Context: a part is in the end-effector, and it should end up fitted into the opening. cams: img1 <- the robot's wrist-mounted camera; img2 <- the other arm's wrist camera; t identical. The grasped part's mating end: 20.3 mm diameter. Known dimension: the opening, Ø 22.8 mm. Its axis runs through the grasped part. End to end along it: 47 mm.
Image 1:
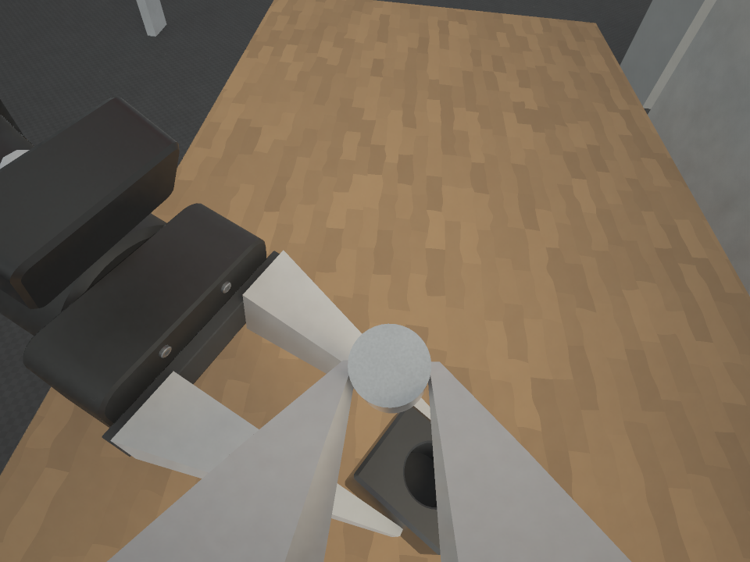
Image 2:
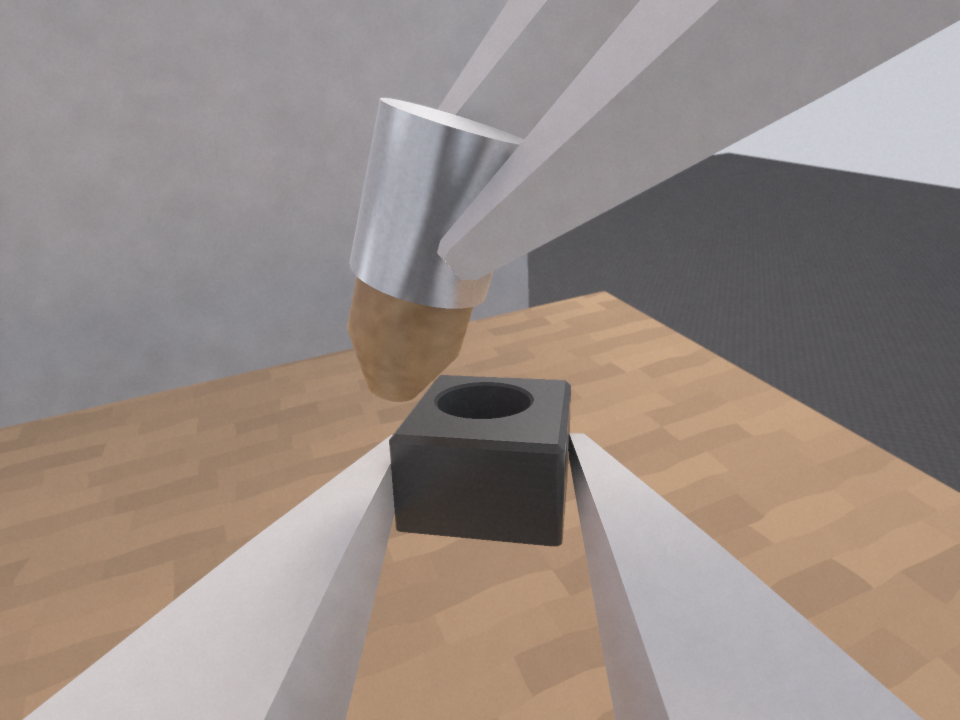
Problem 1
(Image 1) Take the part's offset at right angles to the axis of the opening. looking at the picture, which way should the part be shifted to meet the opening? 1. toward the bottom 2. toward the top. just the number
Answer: 1
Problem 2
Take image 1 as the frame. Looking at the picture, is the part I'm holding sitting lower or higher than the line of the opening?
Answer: higher
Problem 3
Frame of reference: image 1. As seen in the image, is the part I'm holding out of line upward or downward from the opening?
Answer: upward
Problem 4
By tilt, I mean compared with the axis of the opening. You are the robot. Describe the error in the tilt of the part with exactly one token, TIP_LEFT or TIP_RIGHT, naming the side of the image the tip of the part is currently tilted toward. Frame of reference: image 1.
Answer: TIP_RIGHT
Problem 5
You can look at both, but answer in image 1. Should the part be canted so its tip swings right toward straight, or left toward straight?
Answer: Left
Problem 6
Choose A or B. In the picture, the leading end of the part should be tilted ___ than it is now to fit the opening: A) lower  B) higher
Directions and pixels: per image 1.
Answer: A
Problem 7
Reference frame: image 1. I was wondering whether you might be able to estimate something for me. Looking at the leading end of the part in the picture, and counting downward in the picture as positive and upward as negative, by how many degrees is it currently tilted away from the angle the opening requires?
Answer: -11°
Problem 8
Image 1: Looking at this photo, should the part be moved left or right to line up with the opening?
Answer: It should be moved right.
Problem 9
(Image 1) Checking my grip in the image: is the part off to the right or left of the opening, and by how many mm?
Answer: Left, 18.9 mm
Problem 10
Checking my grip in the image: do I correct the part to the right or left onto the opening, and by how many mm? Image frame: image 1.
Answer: Right, 18.9 mm
